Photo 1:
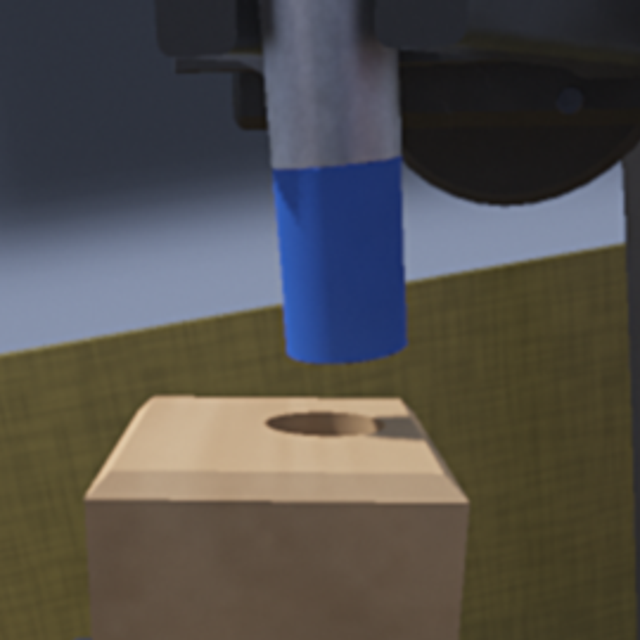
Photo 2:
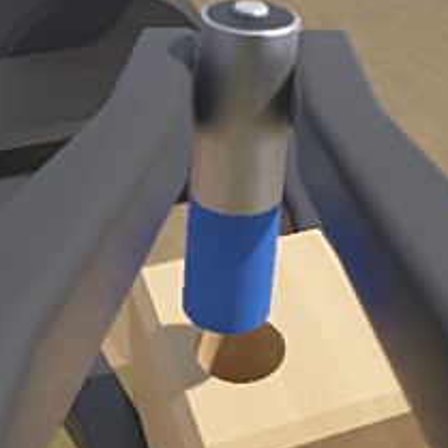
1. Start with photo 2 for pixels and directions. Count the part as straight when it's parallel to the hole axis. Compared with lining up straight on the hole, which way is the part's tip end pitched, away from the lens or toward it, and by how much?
Toward the lens, 7°
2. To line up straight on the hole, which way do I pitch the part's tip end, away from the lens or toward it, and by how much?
Away from the lens, 7°
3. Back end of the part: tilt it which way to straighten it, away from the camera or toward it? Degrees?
Toward the camera, 7°
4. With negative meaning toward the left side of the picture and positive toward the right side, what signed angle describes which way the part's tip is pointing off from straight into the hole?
-4°
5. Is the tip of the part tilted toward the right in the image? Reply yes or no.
no
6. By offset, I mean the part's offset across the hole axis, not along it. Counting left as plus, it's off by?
2.4 mm
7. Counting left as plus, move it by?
-2.4 mm
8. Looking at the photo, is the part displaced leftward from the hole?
Yes
